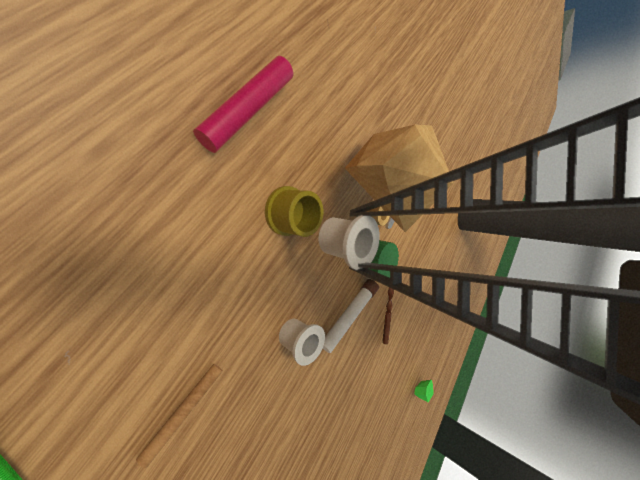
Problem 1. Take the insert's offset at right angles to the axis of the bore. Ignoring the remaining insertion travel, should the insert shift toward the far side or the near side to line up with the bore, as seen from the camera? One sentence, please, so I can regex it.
It should shift toward the near side.
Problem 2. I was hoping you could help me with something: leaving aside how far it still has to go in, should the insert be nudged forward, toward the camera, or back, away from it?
forward
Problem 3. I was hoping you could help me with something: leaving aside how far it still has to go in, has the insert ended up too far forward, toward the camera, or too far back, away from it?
back
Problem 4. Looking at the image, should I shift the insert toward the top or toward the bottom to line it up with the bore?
Shift it toward the top of the image.
